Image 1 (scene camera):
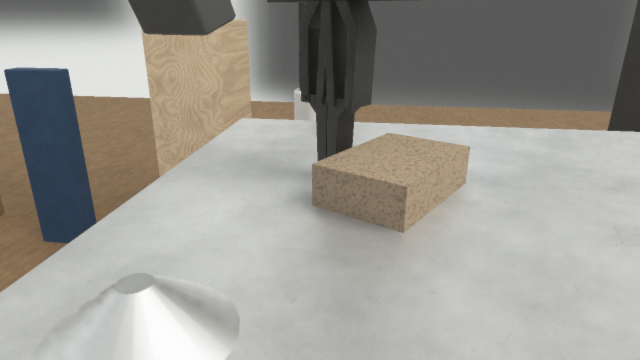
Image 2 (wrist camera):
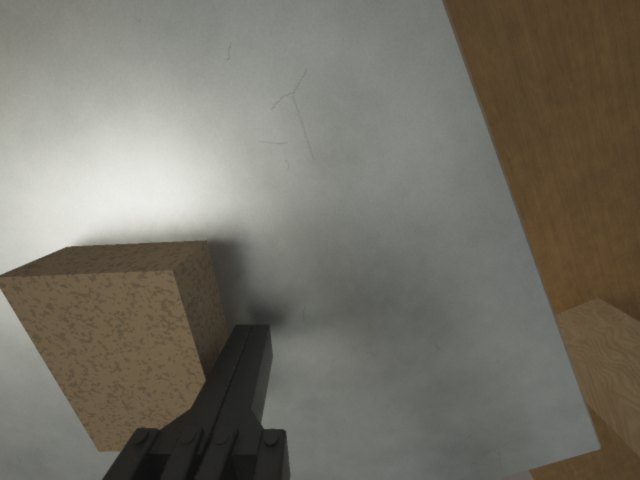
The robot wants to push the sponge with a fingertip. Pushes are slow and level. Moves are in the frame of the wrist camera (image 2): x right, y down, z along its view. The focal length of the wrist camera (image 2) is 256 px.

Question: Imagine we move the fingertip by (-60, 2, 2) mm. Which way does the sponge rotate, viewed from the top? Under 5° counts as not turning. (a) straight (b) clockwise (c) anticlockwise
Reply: a
